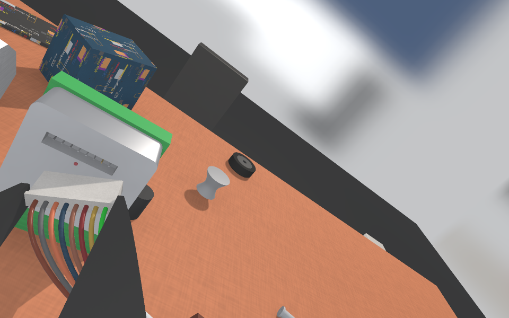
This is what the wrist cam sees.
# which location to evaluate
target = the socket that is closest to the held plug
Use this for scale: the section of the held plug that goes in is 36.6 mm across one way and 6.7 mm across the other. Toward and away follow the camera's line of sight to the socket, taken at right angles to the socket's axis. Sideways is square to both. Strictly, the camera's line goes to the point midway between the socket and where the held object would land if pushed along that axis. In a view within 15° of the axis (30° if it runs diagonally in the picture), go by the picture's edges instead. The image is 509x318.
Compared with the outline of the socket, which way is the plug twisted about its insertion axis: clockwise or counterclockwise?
It's twisted counterclockwise.

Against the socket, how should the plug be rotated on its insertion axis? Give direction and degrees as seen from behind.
Clockwise 24°

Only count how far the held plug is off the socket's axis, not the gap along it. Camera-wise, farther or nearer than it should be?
Farther

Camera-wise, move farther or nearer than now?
Nearer

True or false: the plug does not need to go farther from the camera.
True

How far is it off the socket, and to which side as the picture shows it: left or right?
8.2 mm to the right
